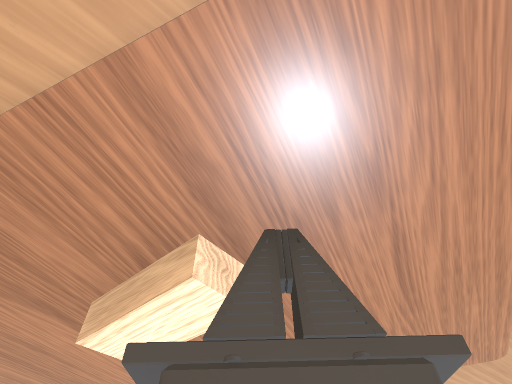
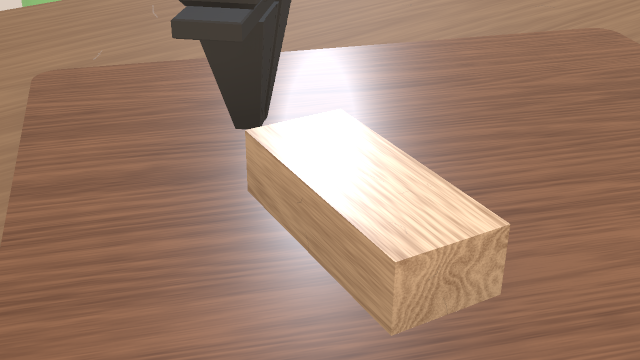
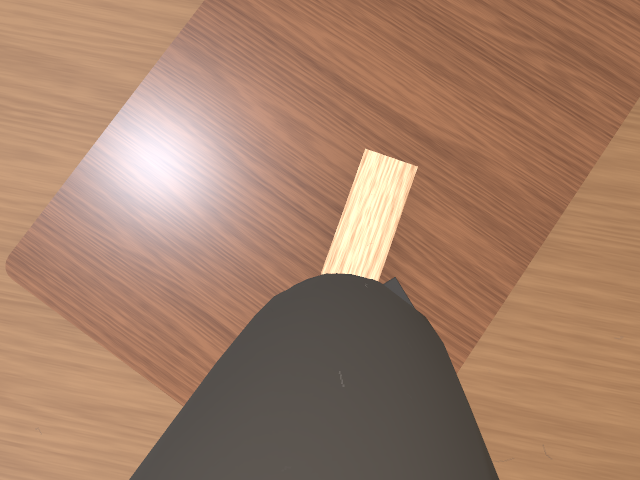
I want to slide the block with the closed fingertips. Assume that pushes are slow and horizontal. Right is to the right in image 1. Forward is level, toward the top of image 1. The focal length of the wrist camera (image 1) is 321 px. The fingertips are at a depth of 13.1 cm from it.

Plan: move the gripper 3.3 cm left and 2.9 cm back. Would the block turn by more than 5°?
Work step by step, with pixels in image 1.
The push goes from (280, 236) to (206, 278).
In image 1, it goes mostly left.
The center of mass is at (163, 306). Projected to the push's height, it's at (164, 302).
The push's line passes through the center of mass.
Pushing left, through the center of mass, slides it with almost no turn.
Answer: No.
